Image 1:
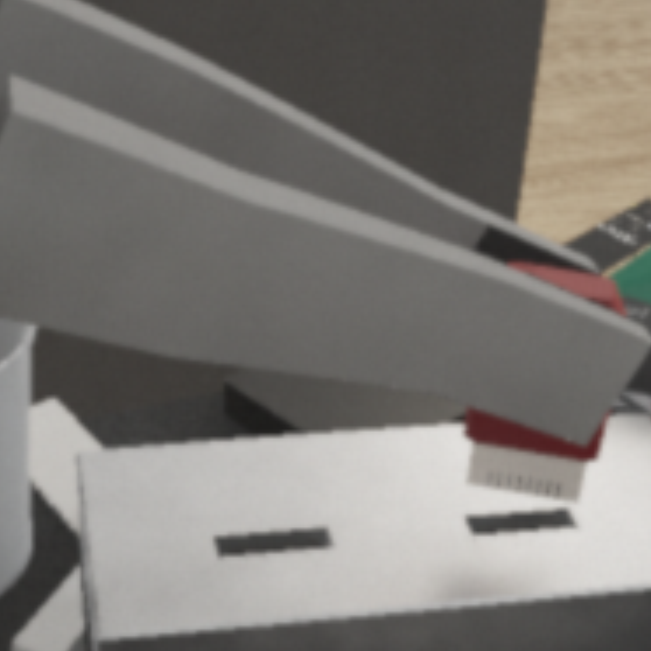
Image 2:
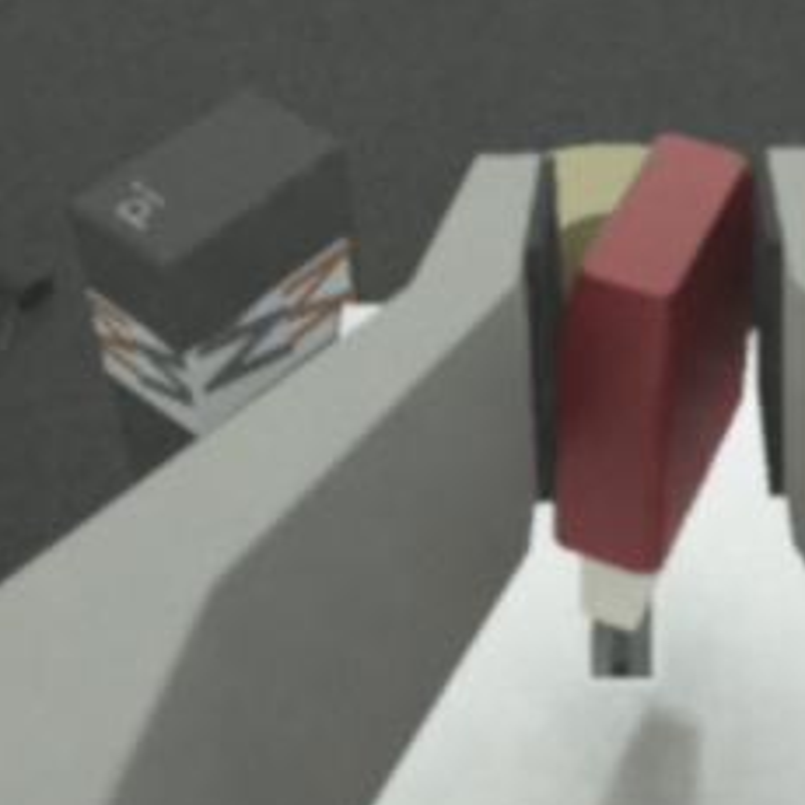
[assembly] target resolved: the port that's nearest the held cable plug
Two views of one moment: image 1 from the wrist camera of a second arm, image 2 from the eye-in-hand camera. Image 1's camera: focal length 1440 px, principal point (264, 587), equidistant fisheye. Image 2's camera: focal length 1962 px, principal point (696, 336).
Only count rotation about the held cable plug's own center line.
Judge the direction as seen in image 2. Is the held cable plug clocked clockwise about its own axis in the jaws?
yes
